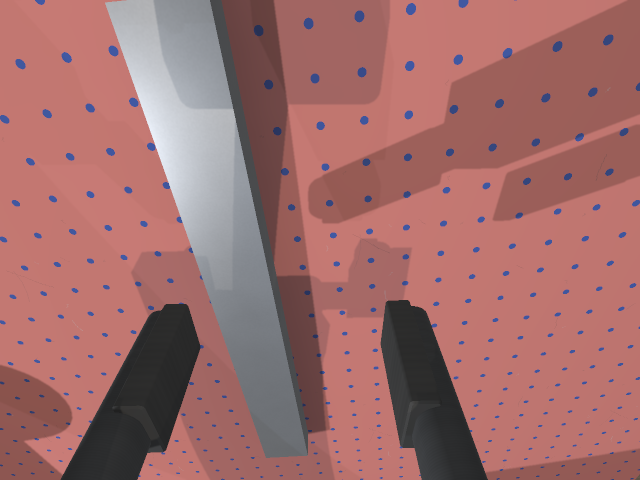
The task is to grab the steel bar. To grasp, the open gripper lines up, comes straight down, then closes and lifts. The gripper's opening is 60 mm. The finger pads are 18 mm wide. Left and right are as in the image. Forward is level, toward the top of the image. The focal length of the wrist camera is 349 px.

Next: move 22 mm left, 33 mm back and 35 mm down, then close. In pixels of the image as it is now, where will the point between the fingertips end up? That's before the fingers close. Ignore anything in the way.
(249, 317)

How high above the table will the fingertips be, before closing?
10 mm

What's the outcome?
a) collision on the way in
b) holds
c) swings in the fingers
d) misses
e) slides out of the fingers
b

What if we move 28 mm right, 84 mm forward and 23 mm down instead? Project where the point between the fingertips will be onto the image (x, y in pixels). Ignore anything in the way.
(394, 9)

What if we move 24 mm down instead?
(293, 276)

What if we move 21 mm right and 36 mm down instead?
(345, 257)

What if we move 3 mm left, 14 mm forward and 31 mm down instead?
(285, 235)

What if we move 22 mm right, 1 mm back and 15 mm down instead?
(352, 295)
